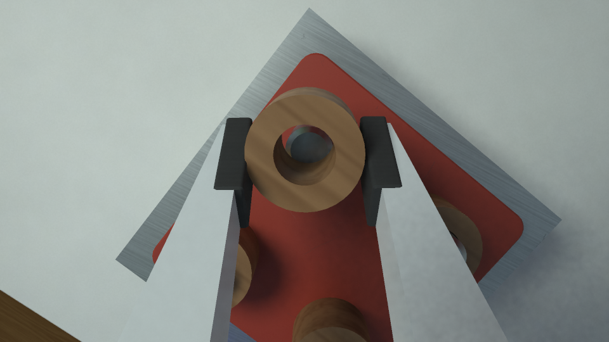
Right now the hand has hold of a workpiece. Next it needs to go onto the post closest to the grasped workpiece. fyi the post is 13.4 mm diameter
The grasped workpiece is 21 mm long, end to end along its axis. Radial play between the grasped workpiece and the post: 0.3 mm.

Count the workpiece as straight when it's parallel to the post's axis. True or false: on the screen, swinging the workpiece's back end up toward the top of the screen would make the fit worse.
False

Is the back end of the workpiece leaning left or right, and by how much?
Left, 2°

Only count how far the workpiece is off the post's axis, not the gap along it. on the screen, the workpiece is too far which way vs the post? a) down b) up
b

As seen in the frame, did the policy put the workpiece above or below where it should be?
Above
